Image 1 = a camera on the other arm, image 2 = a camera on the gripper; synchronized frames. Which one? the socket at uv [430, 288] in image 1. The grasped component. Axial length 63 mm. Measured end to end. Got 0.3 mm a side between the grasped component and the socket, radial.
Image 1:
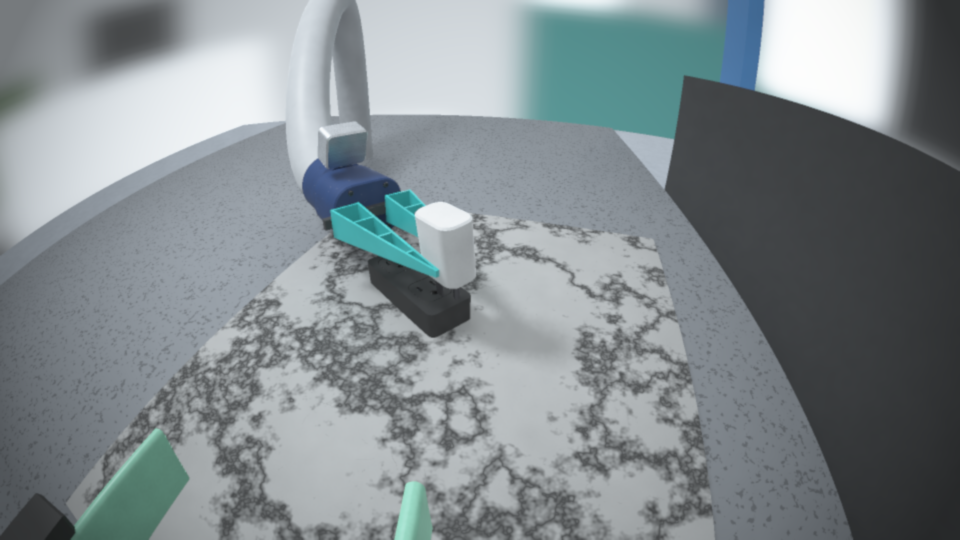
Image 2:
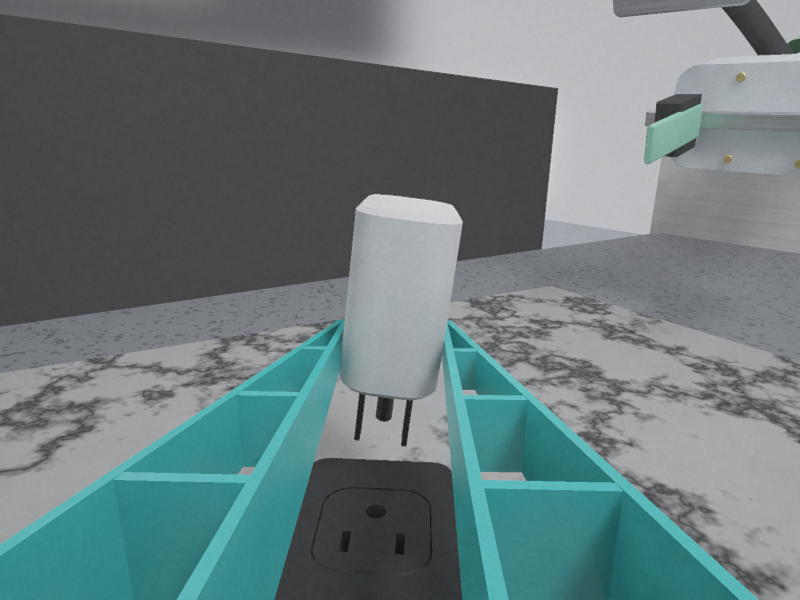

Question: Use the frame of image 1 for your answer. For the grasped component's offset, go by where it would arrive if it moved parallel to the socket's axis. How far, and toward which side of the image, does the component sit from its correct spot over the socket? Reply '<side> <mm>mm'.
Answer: right 16.0mm

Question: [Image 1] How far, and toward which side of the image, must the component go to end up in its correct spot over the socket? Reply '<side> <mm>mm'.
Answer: left 16.0mm

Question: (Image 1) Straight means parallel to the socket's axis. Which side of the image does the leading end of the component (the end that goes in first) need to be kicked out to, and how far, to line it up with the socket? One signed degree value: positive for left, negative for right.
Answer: 4°

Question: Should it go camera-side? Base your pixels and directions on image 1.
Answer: No.

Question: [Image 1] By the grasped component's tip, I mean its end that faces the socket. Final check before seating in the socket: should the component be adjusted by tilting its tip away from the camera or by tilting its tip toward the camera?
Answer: It should be adjusted by tilting its tip 3° toward the camera.
